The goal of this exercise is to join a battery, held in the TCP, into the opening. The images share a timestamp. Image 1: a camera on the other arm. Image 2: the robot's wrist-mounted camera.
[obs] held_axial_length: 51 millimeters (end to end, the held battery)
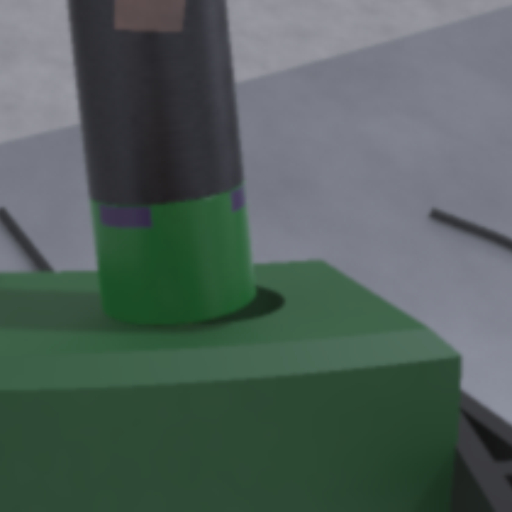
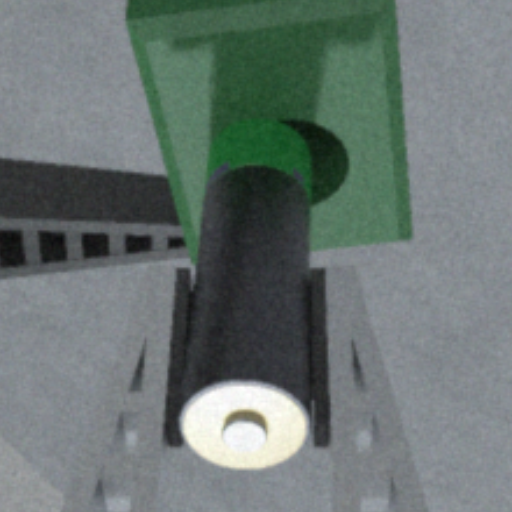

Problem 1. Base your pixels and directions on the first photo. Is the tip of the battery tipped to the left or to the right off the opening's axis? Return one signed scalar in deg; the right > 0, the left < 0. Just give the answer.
6
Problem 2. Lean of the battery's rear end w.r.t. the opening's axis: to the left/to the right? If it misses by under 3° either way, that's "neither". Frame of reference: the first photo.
Left
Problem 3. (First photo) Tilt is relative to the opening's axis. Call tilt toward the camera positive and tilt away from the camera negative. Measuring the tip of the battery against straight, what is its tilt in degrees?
-3°
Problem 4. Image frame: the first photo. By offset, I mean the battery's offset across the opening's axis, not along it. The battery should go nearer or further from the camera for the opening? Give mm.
Further, 4.4 mm.
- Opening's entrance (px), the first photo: [197, 300]
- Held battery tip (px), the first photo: [179, 302]
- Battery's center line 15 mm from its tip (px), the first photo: [162, 146]
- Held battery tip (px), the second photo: [259, 160]
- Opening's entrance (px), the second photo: [289, 166]
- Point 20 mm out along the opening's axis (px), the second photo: [294, 268]
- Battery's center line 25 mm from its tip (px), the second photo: [253, 276]
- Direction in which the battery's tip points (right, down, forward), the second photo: [0.02, -0.65, 0.76]
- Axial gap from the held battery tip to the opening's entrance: 0.9 mm
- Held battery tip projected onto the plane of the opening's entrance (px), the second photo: [259, 156]
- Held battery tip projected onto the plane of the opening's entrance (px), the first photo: [179, 312]
